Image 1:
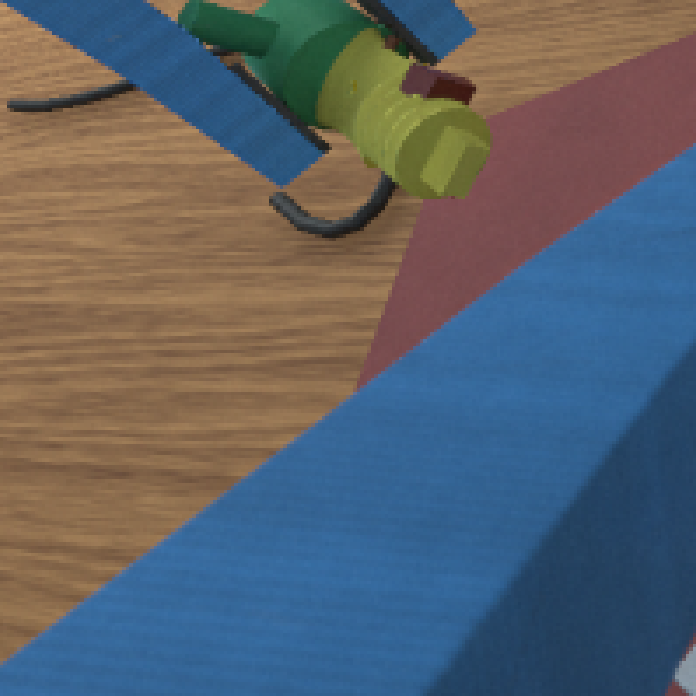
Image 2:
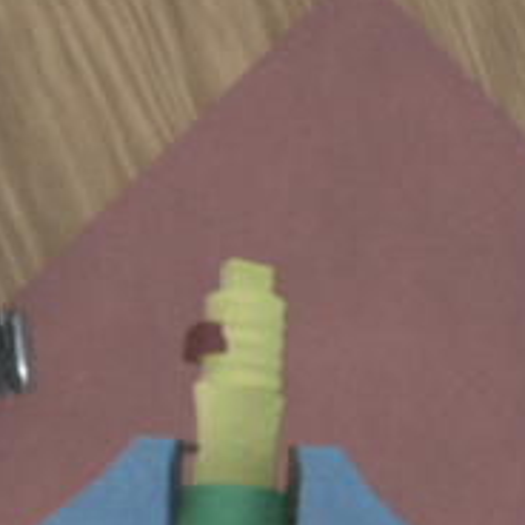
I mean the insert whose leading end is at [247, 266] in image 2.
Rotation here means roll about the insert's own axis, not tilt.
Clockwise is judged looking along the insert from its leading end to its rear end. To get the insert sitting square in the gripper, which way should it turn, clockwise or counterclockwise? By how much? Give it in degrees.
Clockwise, 27°

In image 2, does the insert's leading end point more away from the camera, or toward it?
Away

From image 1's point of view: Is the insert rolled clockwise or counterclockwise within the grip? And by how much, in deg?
Counterclockwise, 27°

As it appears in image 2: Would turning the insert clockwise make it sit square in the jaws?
No

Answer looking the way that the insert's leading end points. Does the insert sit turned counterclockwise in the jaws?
No

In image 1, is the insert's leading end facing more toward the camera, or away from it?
Toward
